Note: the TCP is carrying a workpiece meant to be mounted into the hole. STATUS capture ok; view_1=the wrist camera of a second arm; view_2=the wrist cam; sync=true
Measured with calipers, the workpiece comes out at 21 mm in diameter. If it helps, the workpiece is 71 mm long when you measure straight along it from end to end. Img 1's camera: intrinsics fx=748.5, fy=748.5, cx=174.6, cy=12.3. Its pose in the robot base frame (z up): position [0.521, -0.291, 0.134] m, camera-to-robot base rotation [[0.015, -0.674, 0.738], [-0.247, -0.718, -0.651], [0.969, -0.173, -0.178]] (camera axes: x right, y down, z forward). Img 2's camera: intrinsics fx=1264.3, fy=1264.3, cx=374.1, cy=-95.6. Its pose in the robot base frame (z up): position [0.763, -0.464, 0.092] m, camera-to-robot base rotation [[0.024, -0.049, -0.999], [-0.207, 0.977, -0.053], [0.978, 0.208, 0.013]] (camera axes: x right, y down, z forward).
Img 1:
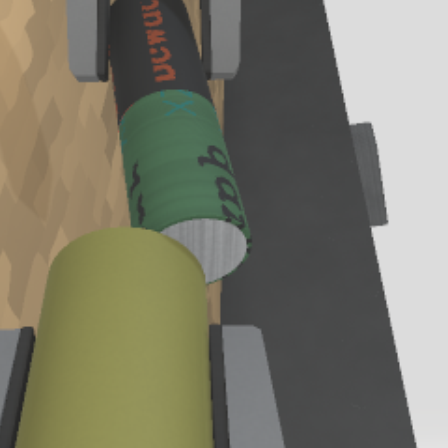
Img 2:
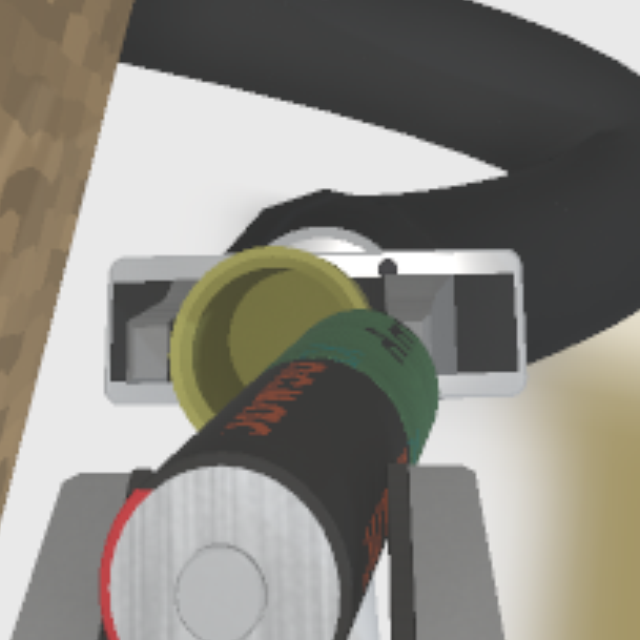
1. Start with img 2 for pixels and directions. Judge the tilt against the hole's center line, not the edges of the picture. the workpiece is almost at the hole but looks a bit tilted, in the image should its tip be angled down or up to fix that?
its tip should be angled down.
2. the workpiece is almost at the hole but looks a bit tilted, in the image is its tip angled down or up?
its tip is angled up.
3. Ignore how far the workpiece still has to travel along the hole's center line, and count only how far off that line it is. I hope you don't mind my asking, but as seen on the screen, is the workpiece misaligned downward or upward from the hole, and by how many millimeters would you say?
Downward, 4.6 mm
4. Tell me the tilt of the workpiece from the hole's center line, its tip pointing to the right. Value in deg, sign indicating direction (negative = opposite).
8
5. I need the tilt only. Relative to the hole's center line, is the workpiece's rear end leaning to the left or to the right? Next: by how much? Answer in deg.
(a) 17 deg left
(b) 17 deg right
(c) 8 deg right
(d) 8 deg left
d
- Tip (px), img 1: (194, 254)
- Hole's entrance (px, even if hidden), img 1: (126, 285)
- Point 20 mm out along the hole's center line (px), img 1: (132, 206)
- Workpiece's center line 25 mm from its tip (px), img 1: (173, 151)
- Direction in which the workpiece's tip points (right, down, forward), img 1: [0.15, 0.59, -0.80]
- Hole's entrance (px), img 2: (272, 352)
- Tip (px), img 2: (361, 389)
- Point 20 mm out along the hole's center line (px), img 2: (258, 360)
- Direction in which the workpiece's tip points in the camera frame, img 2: [0.15, 0.15, 0.98]
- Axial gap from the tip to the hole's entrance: 2.4 mm
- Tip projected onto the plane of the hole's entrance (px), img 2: (361, 388)
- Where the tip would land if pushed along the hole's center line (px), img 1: (195, 264)
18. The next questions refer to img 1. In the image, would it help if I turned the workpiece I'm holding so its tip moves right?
No
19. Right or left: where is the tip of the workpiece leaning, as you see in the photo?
right
